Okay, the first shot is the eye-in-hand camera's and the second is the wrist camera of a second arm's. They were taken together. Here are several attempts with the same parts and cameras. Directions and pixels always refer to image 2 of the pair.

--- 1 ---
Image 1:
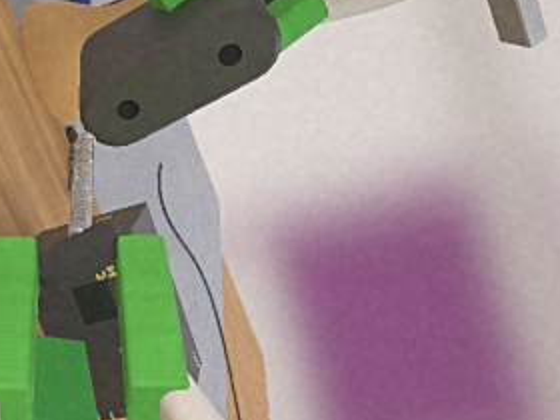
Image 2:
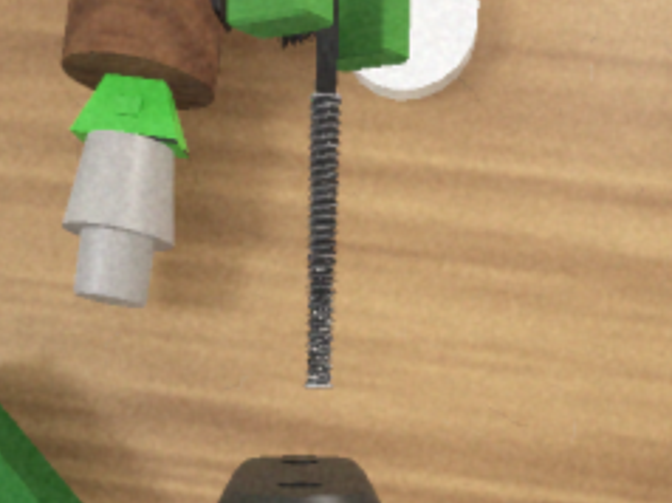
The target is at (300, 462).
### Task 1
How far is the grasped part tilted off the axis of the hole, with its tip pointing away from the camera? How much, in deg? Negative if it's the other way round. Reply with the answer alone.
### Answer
-2

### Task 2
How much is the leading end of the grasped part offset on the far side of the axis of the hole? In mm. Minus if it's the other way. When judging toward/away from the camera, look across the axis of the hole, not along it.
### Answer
8.8

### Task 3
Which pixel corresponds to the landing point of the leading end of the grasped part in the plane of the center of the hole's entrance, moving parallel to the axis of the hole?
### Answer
(318, 455)

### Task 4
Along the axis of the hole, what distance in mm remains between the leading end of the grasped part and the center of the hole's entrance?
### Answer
8.5 mm

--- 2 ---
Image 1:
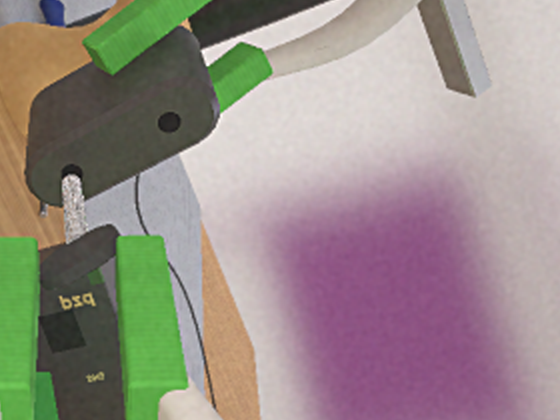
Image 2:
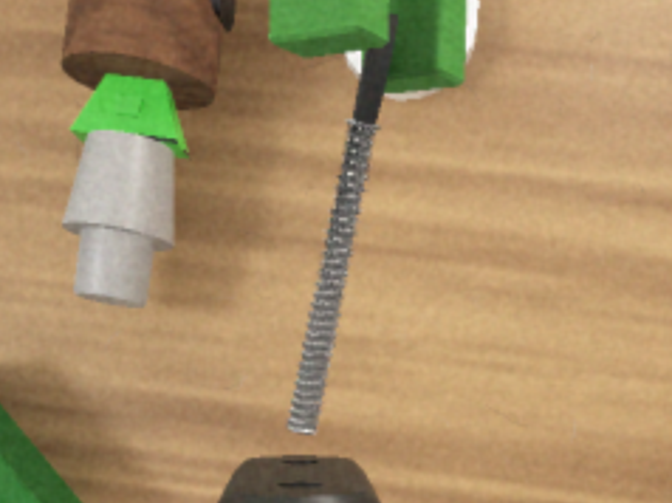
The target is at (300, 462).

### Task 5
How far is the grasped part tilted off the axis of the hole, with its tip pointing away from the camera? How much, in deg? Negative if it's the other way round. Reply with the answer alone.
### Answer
9

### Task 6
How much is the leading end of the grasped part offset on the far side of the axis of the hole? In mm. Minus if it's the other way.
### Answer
0.1

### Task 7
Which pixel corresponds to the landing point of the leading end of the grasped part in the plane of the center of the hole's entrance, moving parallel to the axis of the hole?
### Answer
(301, 462)

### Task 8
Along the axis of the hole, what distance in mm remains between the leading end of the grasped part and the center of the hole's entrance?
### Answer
3.8 mm

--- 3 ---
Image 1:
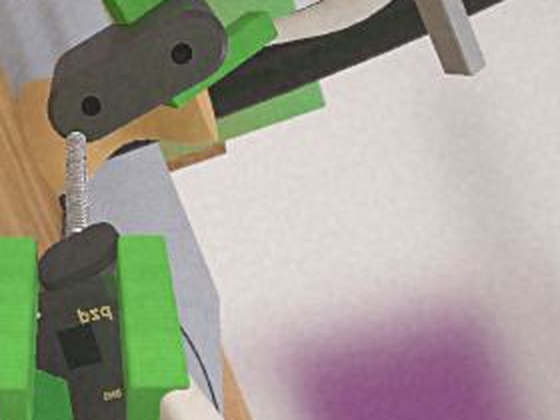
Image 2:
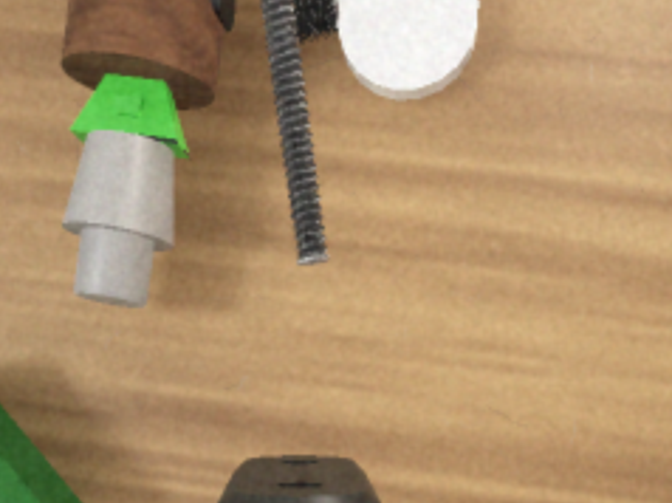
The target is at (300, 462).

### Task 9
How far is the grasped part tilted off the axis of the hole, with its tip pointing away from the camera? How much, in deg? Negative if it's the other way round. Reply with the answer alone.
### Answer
-3

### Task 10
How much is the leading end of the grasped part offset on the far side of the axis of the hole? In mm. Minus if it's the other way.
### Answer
2.4

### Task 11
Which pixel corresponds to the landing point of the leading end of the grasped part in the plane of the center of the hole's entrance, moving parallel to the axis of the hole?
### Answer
(312, 460)

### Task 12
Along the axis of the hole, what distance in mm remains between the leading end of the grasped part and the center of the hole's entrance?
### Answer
23.2 mm

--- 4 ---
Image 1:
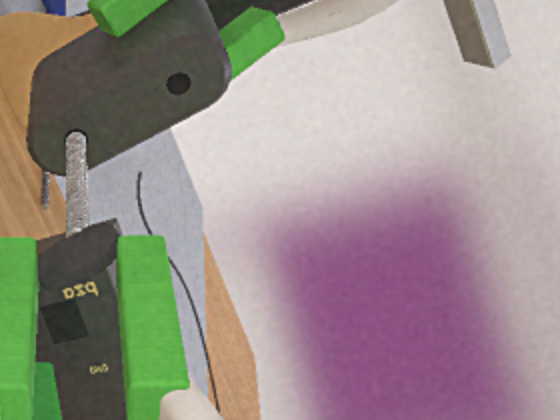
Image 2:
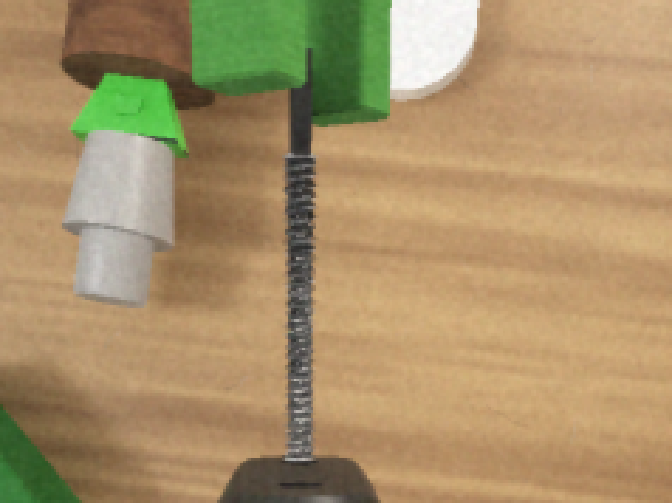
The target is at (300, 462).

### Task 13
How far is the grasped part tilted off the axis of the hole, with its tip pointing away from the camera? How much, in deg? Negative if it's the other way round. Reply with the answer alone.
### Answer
0

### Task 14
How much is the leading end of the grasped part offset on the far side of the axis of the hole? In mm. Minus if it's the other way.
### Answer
0.0

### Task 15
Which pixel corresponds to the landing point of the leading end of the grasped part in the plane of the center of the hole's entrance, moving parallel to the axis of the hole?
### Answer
(300, 462)

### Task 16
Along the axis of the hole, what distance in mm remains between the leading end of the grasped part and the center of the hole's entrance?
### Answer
0.1 mm
